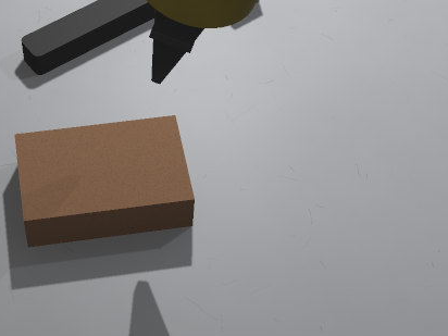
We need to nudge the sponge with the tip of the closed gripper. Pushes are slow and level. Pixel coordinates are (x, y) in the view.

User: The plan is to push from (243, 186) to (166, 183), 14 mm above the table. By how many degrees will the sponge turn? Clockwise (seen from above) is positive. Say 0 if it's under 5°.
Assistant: 0
